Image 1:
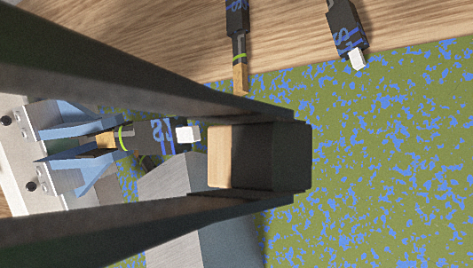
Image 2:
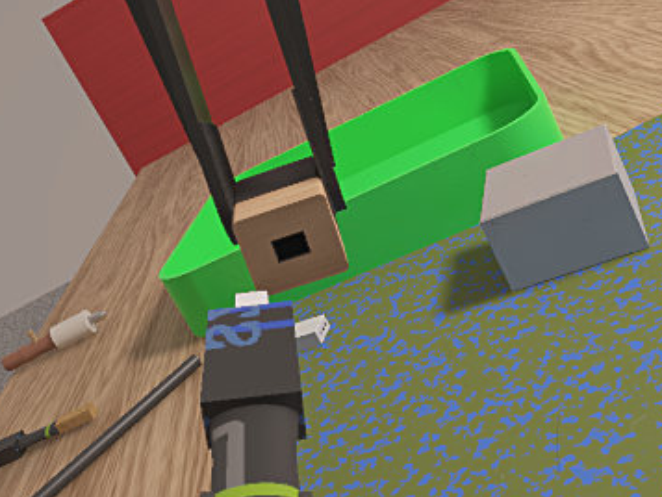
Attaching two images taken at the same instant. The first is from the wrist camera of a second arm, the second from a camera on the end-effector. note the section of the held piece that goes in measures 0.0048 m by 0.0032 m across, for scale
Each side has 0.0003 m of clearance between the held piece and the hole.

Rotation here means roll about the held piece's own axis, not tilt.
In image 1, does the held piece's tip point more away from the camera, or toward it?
Toward
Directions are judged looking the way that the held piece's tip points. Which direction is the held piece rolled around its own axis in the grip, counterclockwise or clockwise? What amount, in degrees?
7 deg counterclockwise
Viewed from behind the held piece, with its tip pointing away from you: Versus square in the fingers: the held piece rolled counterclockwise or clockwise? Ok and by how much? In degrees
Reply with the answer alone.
7 deg counterclockwise
